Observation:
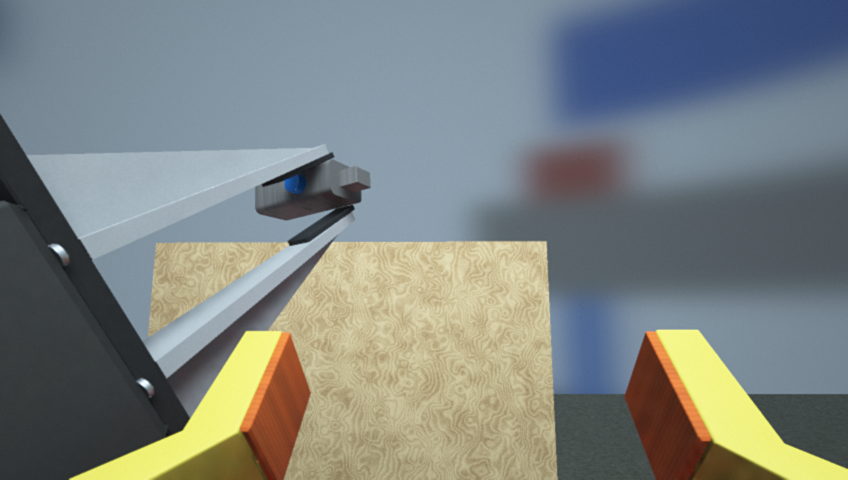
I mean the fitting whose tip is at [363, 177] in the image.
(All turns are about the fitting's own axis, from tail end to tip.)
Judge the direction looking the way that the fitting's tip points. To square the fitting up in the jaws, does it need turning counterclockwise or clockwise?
Clockwise
